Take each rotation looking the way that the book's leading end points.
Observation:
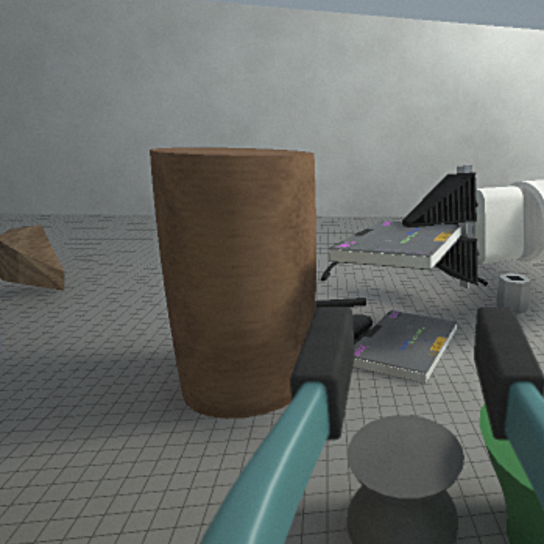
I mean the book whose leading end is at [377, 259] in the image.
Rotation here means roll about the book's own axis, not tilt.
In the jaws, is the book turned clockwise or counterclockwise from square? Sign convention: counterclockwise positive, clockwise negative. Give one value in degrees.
4
